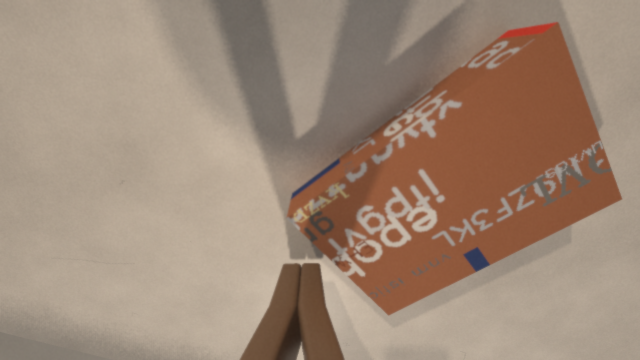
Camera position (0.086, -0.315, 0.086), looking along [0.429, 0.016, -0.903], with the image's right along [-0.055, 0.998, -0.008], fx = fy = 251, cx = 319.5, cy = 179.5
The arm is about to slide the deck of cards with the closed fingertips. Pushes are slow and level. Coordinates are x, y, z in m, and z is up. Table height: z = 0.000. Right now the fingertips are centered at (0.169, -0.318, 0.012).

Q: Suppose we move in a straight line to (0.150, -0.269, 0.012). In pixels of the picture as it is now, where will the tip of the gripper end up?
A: (433, 255)

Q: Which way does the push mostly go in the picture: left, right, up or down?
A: right

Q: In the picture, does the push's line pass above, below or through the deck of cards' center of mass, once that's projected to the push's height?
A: Below it

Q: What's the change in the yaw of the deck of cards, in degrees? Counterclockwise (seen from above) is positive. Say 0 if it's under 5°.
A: 22

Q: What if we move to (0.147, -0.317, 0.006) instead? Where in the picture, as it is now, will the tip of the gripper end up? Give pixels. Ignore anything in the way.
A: (306, 230)
